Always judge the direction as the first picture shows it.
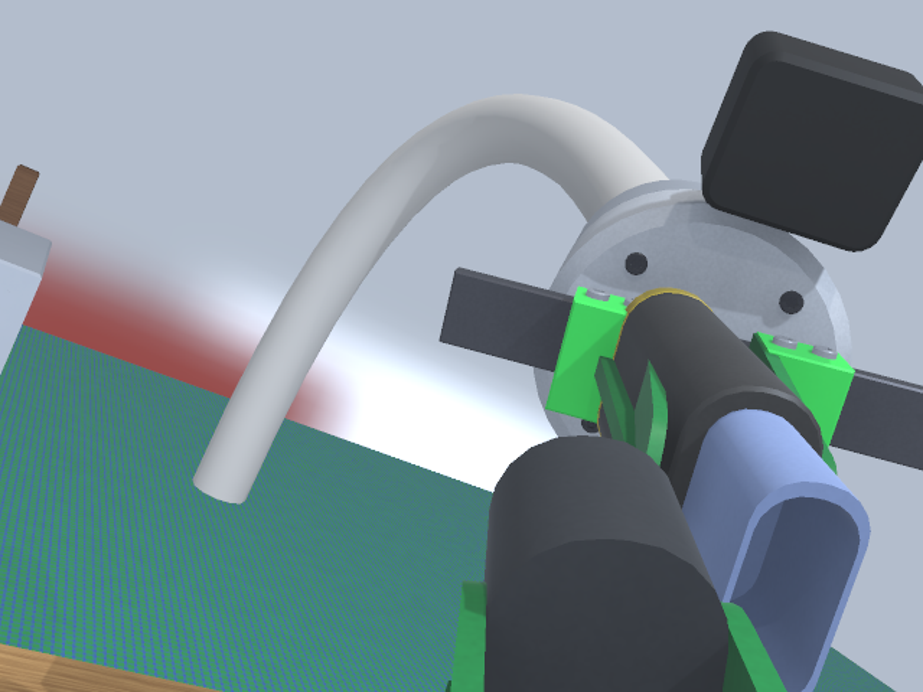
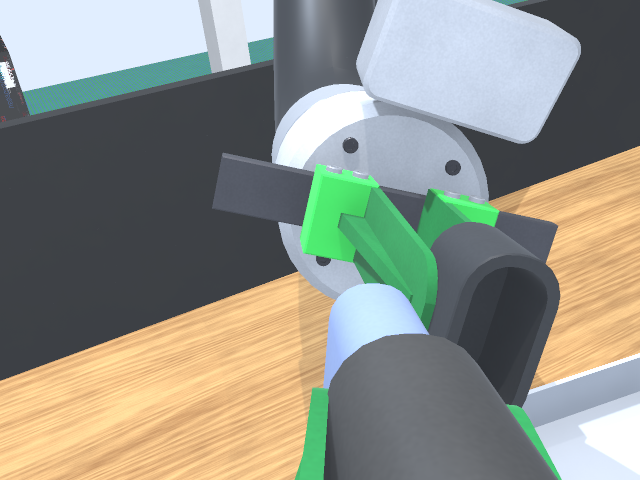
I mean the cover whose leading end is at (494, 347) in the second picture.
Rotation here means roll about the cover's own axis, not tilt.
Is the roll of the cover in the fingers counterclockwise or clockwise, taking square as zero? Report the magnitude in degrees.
1° counterclockwise
